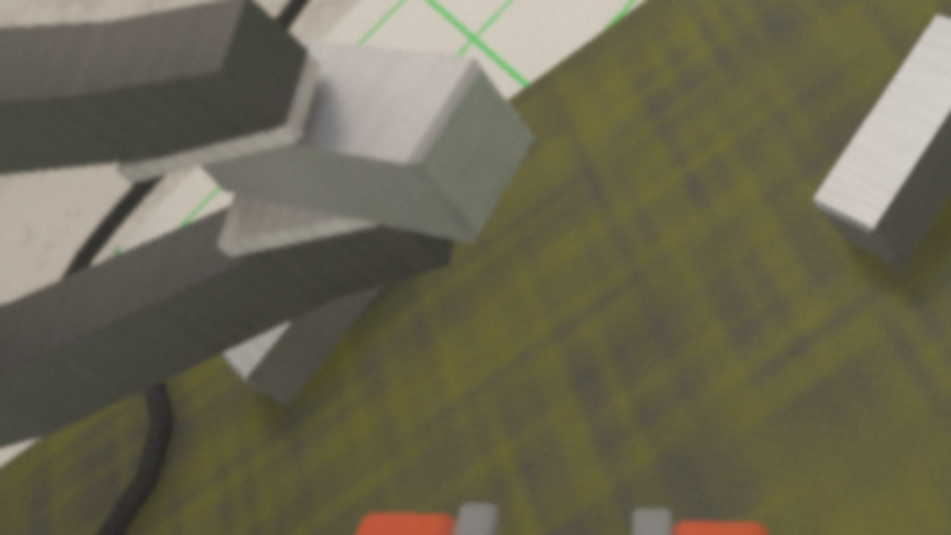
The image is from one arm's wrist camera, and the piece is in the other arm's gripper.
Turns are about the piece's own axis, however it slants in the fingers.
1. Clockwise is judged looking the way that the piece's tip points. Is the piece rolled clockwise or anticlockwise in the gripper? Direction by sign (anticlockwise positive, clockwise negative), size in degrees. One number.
+6
